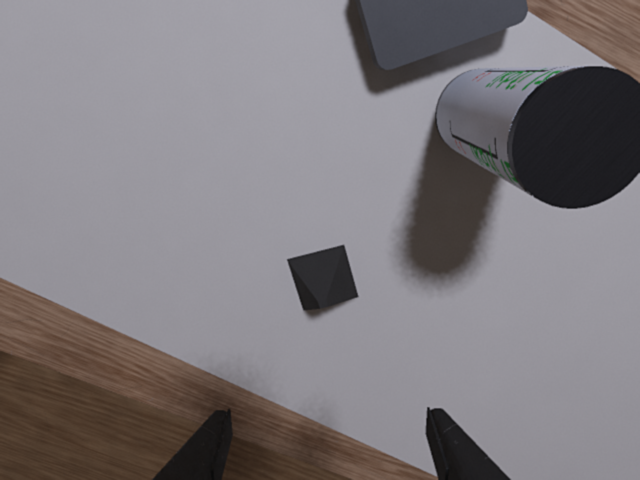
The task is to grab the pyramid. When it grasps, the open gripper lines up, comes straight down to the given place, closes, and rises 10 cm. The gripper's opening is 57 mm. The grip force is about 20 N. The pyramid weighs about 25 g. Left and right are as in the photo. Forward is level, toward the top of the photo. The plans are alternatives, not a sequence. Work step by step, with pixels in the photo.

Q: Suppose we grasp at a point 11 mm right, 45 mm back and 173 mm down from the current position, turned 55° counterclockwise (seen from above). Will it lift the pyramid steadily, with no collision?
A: Open fingertips: (318, 329) and (368, 265)
Their height above the table: 28 mm
Way in: clear.
The fingers overlap it by 7 mm from their tips.
They meet a corner or a slope.
That's too steep for friction to hold.
Answer: No

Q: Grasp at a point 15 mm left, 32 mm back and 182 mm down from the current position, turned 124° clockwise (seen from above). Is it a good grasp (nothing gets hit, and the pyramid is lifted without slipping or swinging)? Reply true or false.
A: Open fingertips: (280, 307) and (326, 241)
Their height above the table: 20 mm
Way in: clear.
The fingers overlap it by 7 mm from their tips.
They meet a corner or a slope.
That's too steep for friction to hold.
Answer: false
